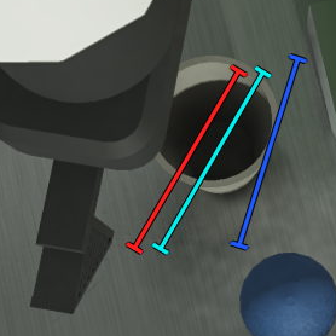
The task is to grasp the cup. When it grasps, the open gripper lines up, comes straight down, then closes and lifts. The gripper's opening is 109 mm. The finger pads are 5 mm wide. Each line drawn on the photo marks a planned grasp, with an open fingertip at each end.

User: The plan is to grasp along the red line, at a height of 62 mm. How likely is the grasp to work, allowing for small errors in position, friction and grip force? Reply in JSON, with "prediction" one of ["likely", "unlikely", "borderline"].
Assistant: {"prediction": "likely"}
